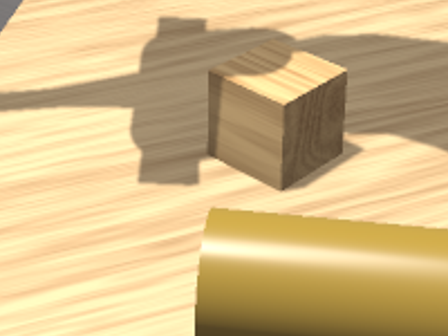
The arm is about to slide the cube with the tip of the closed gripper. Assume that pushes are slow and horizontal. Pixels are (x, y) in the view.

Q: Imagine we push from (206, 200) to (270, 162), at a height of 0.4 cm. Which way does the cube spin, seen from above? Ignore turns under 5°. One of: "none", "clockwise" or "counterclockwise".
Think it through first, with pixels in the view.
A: In the view, it goes mostly right.
The center of mass is at (276, 112). Projected to the push's height, it's at (275, 143).
The push's line passes below the center of mass.
Pushing right, below the center of mass, turns it counterclockwise.
Answer: counterclockwise
